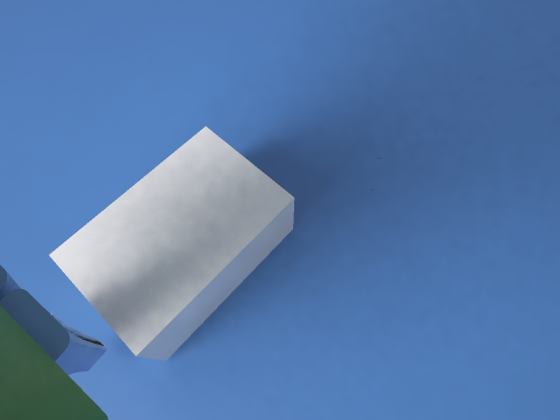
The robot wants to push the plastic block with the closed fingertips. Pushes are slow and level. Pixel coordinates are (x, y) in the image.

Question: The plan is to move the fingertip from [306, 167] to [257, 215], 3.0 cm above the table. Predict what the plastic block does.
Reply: It slides, and turns clockwise by about 10° (seen from above).
